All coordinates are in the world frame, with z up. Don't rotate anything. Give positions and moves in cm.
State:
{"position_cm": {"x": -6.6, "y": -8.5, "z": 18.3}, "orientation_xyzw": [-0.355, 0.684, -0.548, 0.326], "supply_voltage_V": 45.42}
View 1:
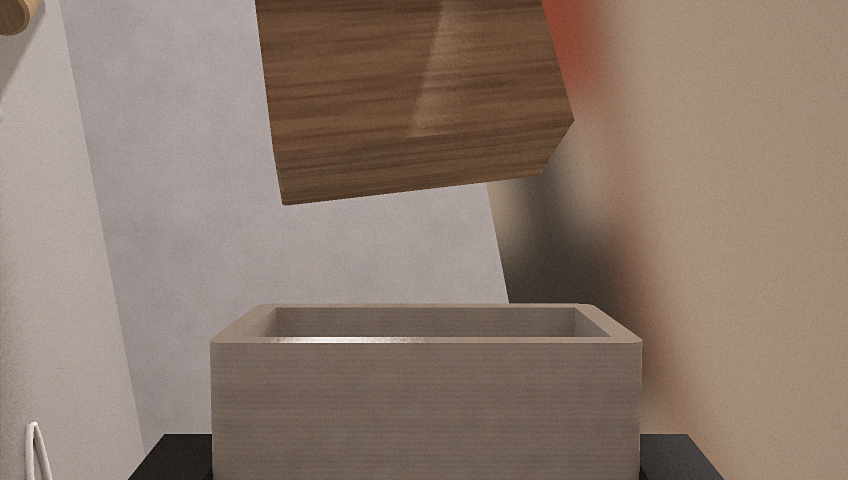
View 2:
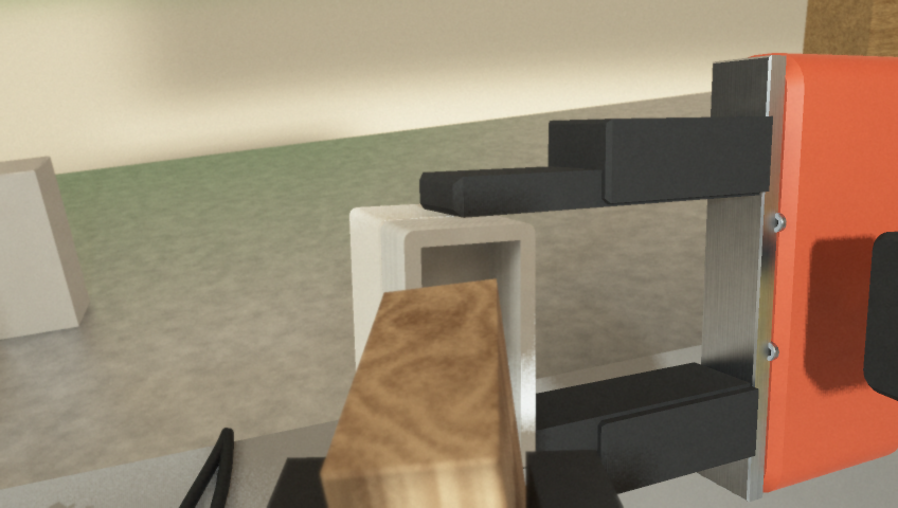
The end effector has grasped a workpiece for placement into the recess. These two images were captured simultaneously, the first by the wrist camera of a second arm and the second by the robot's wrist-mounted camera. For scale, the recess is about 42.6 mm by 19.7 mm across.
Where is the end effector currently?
{"x": -6.6, "y": -8.5, "z": 18.3}
